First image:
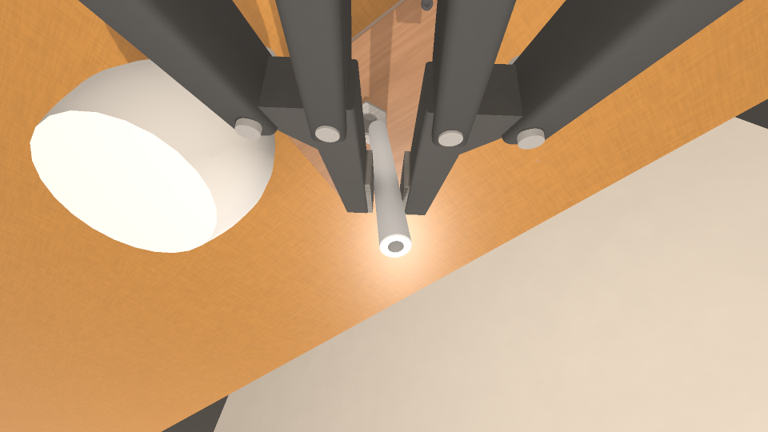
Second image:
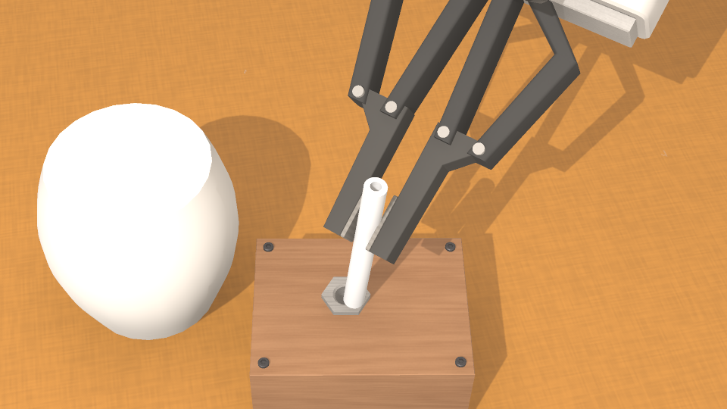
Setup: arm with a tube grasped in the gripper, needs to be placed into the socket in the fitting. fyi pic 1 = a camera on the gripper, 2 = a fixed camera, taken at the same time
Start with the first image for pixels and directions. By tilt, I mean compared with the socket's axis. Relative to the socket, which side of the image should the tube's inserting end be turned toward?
Right
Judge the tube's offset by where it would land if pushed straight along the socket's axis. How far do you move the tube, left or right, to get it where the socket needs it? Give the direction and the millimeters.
5 mm left
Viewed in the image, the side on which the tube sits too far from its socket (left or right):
Right
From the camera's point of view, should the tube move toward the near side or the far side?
Toward the near side.
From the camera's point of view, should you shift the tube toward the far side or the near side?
The near side
